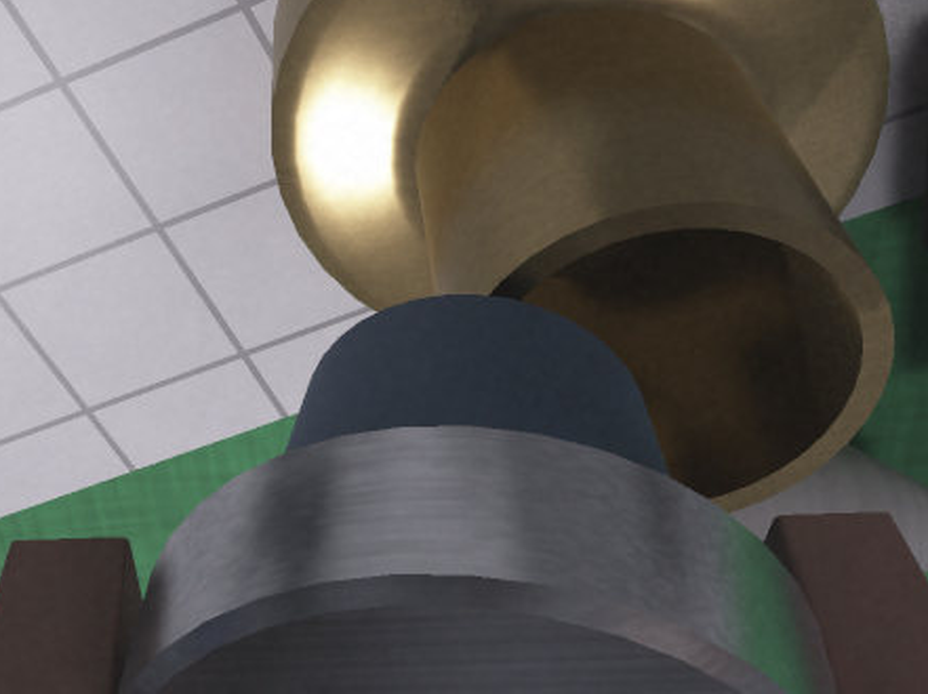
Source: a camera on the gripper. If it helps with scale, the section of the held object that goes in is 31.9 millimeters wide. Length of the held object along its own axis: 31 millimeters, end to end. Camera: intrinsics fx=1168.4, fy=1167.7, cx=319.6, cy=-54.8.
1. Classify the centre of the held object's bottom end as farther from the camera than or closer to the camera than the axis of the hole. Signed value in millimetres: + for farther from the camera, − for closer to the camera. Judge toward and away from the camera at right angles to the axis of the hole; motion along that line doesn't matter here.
-5.1

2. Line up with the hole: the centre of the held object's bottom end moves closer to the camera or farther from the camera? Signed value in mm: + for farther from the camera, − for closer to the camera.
5.1

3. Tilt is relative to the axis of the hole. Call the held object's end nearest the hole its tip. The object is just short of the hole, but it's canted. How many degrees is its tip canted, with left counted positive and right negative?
-8°

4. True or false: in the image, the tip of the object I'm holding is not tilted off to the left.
True

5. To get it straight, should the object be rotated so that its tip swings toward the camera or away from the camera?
Toward the camera

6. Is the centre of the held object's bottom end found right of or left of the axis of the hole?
Left

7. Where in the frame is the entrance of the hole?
(670, 378)

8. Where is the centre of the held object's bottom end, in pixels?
(473, 427)

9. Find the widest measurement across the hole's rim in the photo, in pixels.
386

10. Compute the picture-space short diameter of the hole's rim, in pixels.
271

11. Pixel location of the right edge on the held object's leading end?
(645, 407)

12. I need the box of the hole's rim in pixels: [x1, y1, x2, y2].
[481, 229, 862, 506]

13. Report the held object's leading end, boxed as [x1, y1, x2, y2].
[306, 294, 647, 545]

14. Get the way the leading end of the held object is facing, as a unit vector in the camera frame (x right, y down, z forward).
[0.12, -0.42, 0.90]

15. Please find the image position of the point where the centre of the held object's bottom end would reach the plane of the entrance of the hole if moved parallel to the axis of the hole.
(465, 380)
